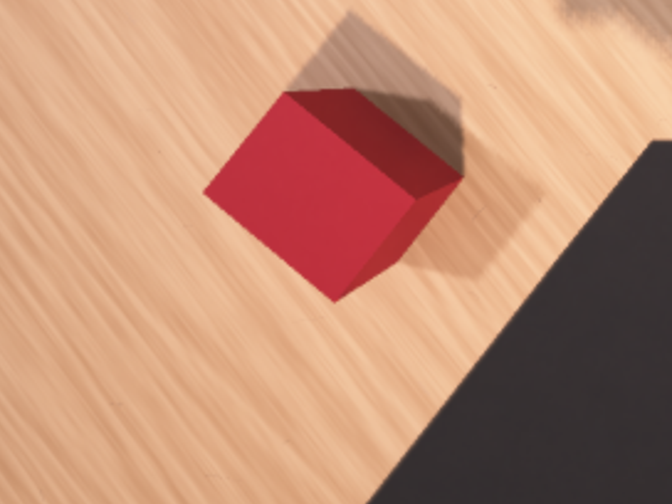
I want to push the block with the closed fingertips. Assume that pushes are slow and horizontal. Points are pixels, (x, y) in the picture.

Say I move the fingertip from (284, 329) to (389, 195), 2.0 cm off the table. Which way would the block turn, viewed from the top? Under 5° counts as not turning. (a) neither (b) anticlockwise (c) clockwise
b
